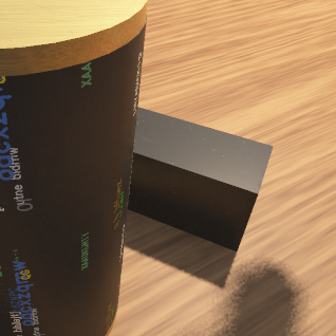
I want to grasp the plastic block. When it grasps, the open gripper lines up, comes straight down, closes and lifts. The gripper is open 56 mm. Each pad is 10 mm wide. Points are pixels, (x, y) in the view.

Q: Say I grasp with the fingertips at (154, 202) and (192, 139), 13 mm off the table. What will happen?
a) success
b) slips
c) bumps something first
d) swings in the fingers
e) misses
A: a
